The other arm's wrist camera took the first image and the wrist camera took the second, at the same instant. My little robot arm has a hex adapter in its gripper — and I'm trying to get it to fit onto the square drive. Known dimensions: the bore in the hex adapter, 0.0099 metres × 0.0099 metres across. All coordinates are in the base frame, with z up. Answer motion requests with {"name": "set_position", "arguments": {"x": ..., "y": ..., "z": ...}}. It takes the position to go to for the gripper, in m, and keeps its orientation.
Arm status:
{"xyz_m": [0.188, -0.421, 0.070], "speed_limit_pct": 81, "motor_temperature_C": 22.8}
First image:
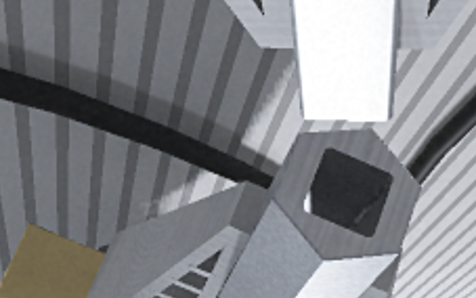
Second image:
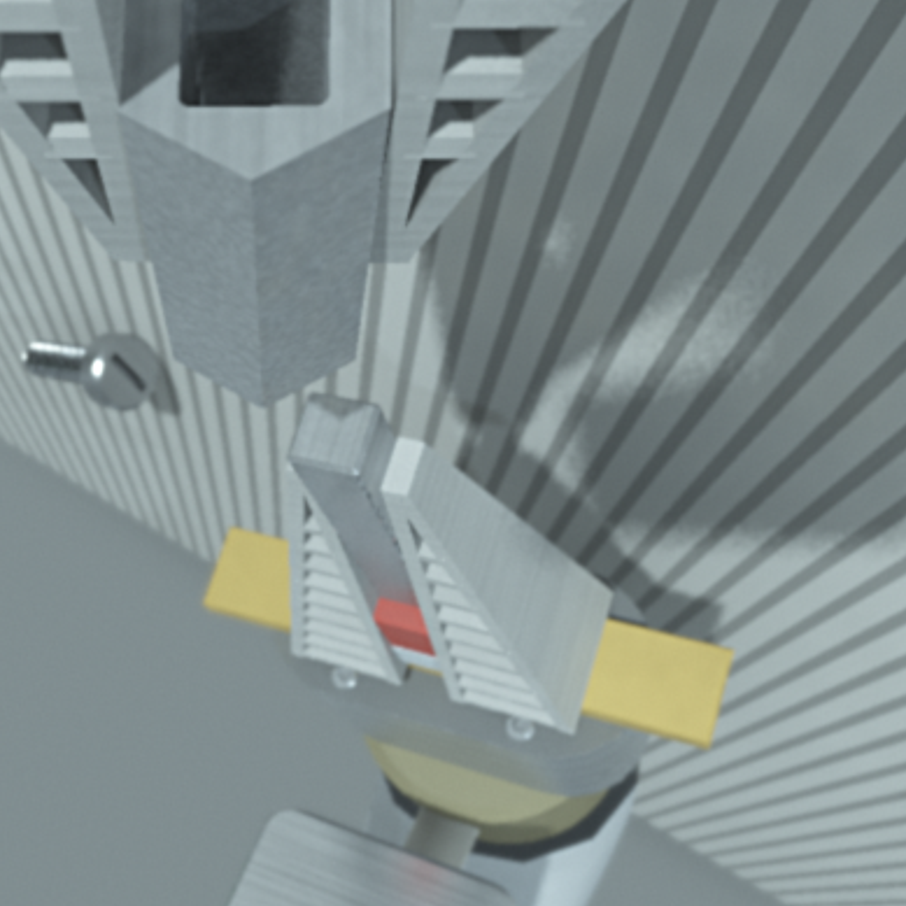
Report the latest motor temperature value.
22.8 C

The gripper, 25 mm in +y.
{"name": "set_position", "arguments": {"x": 0.188, "y": -0.396, "z": 0.070}}
